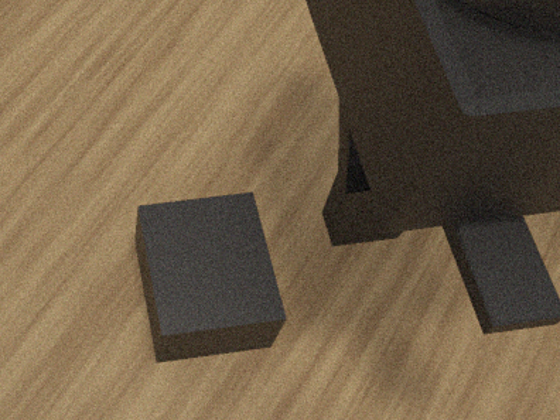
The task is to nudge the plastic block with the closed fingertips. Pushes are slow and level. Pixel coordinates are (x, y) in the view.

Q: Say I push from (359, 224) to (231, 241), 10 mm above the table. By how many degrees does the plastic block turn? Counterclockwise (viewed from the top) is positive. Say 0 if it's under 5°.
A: 14
